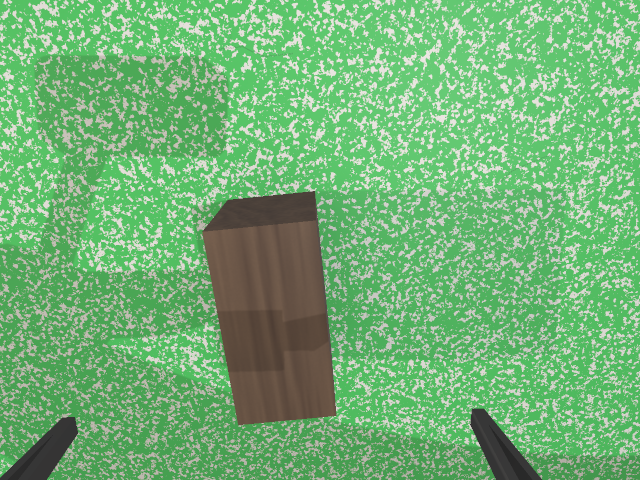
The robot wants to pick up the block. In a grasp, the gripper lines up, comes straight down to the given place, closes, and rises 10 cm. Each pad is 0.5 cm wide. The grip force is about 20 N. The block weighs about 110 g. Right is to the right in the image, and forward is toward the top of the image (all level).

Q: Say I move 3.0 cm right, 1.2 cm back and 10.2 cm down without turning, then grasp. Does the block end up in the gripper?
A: No.

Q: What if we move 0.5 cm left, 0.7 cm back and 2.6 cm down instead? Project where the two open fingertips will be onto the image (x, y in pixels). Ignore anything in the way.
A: [104, 383] and [422, 377]

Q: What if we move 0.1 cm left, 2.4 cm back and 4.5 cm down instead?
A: [148, 390] and [417, 385]

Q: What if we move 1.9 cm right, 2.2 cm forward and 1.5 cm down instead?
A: [167, 310] and [533, 304]
